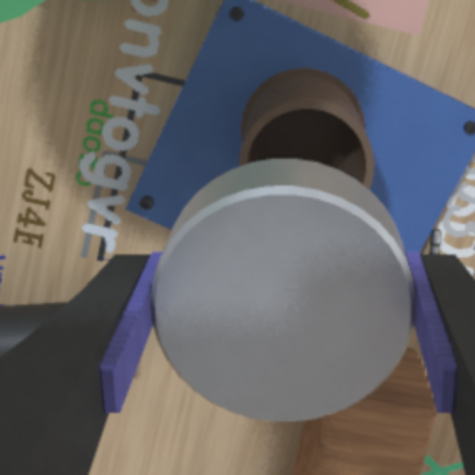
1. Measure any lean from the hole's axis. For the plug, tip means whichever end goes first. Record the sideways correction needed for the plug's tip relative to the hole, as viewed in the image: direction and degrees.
Left, 1.8°
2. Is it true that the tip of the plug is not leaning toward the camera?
No
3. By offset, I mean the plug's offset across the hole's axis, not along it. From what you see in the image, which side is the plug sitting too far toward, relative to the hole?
The left
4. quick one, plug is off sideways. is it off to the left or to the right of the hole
to the left
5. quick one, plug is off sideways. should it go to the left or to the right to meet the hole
to the right
